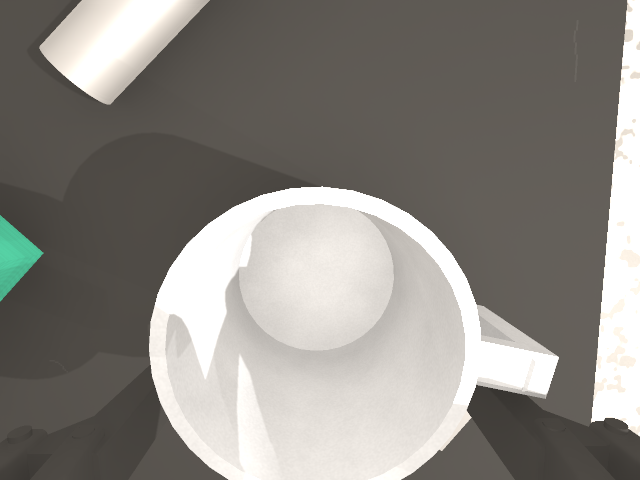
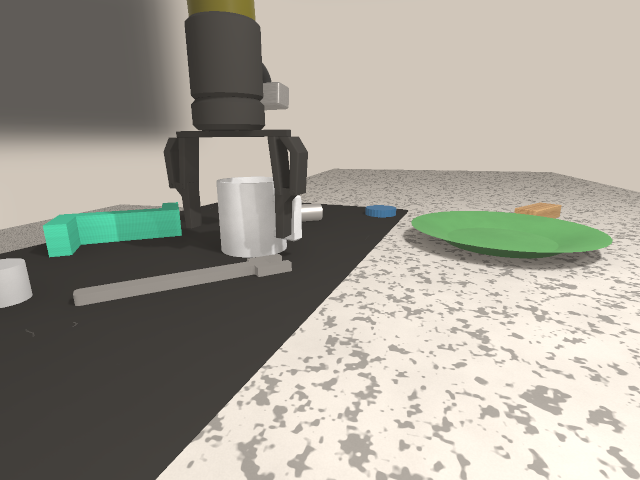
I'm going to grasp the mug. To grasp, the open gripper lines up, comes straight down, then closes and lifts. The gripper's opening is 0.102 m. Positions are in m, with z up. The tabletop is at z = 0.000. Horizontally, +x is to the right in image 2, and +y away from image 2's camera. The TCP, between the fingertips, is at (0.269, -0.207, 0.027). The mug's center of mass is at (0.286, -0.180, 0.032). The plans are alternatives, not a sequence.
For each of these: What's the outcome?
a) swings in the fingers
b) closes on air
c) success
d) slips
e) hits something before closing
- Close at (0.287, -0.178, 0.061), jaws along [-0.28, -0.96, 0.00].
c
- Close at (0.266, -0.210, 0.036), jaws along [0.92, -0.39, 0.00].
d
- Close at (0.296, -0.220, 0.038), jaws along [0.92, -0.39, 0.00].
e
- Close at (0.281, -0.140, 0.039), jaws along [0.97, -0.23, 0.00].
d
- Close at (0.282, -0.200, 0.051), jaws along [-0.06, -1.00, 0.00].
e
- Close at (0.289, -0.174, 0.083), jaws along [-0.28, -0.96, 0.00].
b
